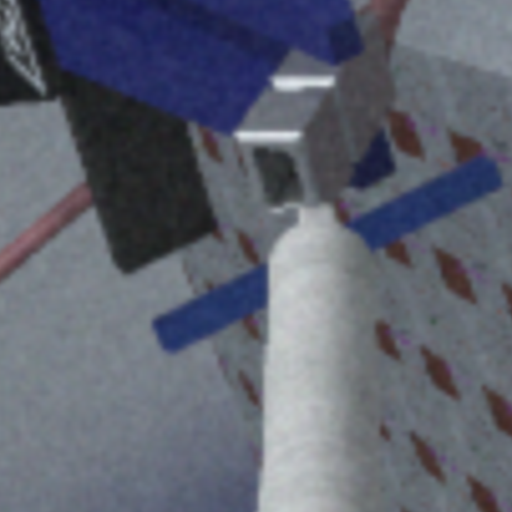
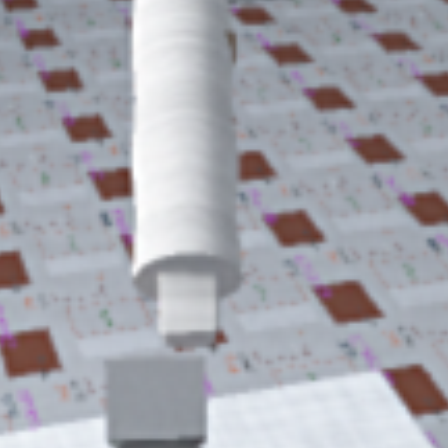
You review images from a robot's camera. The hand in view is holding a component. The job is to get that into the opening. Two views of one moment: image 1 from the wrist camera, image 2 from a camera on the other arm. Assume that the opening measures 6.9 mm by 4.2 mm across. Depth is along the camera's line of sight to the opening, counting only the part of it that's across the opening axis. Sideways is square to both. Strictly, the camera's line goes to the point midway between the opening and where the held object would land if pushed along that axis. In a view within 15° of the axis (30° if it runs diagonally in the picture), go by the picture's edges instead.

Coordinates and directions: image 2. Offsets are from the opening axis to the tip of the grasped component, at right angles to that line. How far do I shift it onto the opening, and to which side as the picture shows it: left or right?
3.7 mm to the left
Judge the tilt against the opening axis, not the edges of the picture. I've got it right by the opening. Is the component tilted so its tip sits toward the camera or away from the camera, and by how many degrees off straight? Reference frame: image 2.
Tip toward the camera, 21°
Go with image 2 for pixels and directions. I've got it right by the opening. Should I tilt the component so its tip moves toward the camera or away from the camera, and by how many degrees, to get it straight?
Tip away from the camera, 21°
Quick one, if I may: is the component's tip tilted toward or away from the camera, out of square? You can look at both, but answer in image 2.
Toward
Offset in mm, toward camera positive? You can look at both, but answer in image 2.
-4.8 mm
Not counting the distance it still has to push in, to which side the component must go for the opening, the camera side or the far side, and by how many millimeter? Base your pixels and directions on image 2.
To the camera side, 4.8 mm.
